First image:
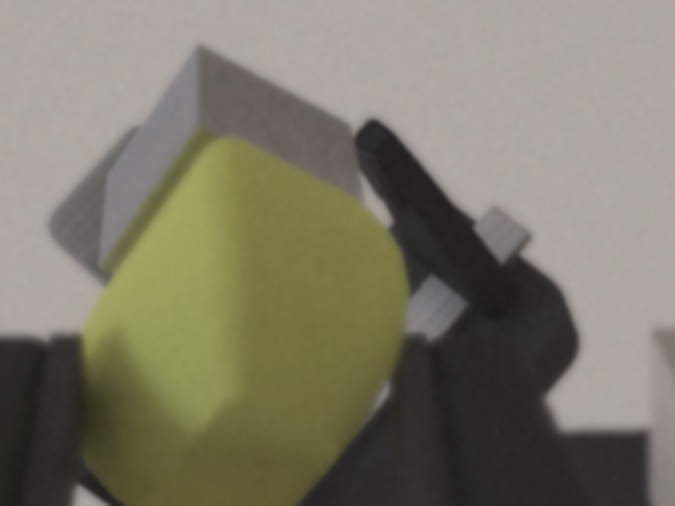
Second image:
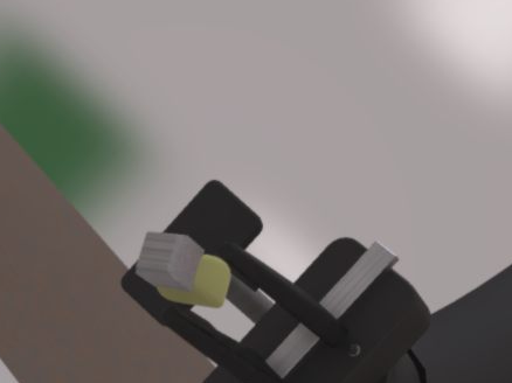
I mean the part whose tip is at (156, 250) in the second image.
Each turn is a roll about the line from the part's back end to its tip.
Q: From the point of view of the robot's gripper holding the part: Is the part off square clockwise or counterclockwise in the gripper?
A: Clockwise
